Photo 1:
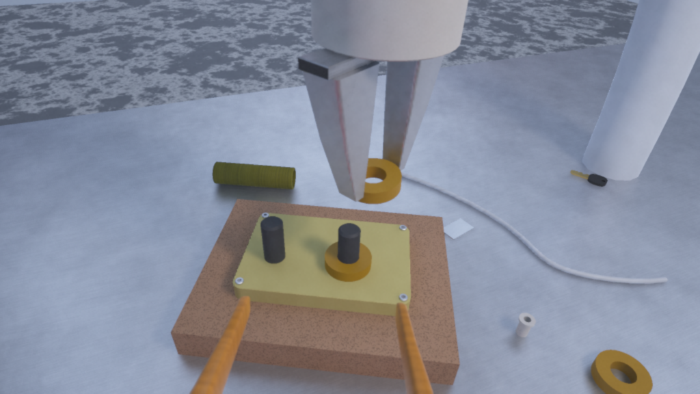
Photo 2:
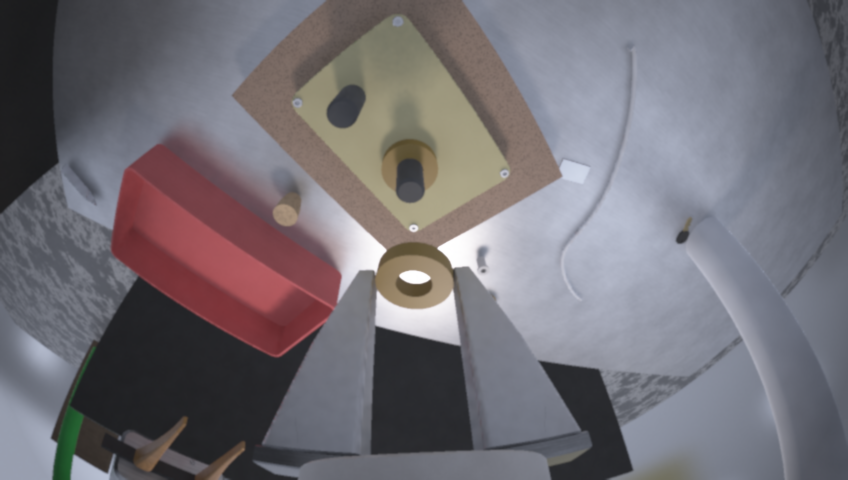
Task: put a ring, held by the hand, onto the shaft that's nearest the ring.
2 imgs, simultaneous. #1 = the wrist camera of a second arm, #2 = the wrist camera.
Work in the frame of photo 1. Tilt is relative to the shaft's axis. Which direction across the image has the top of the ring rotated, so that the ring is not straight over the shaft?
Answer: Left

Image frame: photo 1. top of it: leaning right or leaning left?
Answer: left

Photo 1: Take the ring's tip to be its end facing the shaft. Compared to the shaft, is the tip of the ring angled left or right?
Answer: Right.

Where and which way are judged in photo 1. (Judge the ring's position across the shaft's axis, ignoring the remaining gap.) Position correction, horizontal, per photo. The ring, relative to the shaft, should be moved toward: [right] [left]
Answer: Left

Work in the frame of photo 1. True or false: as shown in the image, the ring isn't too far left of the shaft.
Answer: True

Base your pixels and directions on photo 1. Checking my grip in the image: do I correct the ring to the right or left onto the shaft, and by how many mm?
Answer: Left, 14 mm

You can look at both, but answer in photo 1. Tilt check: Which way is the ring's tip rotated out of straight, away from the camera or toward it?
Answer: The tip is rotated 4° away from the camera.

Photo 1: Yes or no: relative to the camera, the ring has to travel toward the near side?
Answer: No
